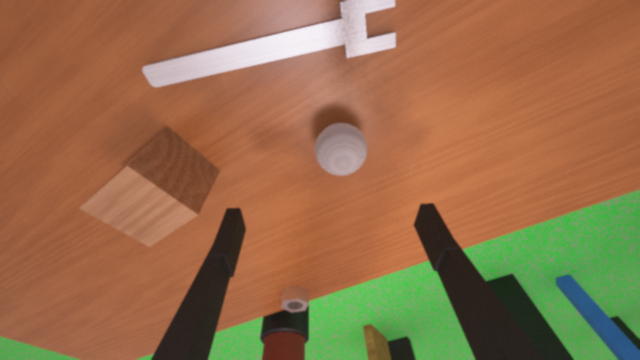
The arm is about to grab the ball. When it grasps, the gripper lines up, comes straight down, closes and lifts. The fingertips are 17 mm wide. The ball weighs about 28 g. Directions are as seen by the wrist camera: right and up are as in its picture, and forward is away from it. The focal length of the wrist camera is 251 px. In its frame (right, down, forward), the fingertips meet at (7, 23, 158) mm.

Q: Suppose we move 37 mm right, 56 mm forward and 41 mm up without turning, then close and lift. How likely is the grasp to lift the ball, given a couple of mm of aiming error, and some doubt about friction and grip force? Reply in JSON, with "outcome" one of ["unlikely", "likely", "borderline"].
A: {"outcome": "borderline"}

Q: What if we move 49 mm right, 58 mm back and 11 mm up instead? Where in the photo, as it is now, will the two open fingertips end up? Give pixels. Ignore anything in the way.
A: (324, 214) and (592, 208)

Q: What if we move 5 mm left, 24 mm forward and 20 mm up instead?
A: (246, 185) and (396, 182)

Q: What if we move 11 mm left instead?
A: (225, 218) and (398, 214)

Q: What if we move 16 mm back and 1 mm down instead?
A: (235, 224) and (427, 219)
